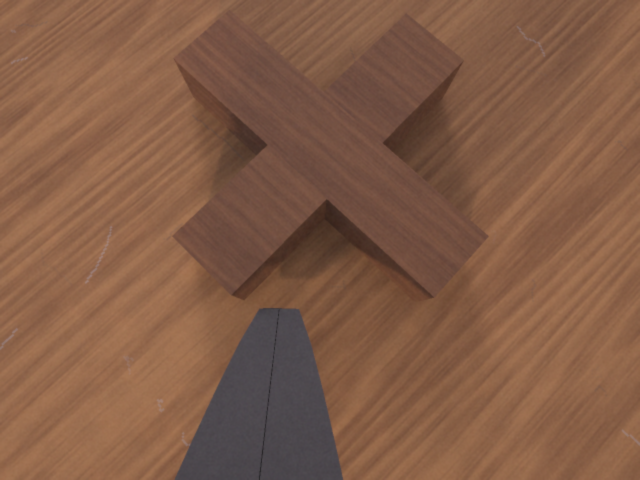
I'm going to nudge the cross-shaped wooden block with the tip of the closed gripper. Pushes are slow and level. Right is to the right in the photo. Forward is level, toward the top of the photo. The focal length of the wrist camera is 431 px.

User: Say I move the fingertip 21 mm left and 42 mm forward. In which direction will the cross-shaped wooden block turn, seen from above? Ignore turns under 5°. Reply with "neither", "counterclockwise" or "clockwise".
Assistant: clockwise

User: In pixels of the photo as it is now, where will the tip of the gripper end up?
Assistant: [214, 176]

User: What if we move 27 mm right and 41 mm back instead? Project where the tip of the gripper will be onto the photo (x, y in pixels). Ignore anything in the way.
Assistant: [376, 473]
